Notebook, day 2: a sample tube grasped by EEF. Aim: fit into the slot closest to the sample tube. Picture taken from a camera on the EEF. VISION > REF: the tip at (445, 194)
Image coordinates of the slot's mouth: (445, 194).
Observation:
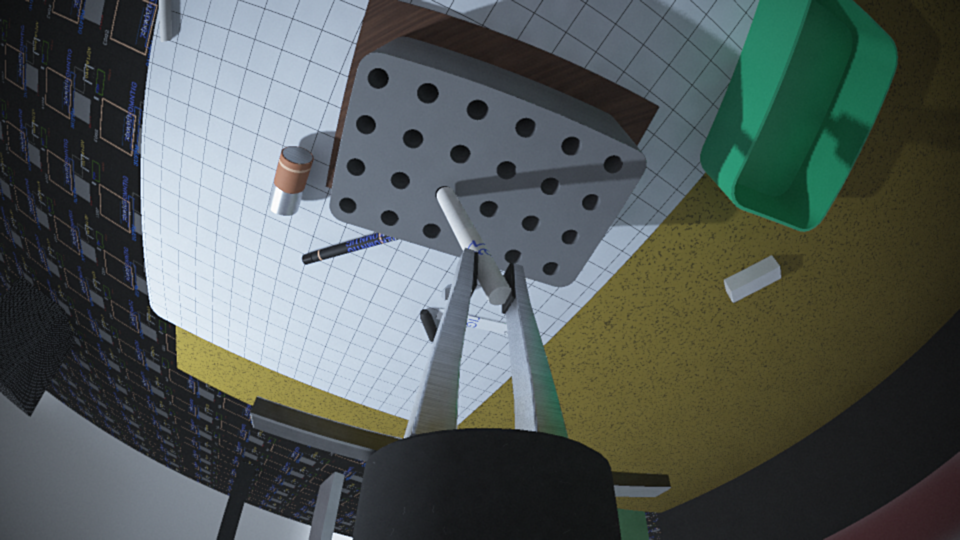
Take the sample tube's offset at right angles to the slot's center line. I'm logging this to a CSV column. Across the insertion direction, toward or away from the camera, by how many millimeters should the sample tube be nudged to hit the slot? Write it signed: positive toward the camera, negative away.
-2
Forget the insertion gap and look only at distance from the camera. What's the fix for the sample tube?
Move it away from the camera.
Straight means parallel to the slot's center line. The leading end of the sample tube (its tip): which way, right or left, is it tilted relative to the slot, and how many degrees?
Left, 20°
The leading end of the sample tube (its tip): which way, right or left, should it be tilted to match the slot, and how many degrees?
Right, 20°
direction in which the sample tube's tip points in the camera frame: [-0.32, -0.61, 0.72]
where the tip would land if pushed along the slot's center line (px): (445, 191)
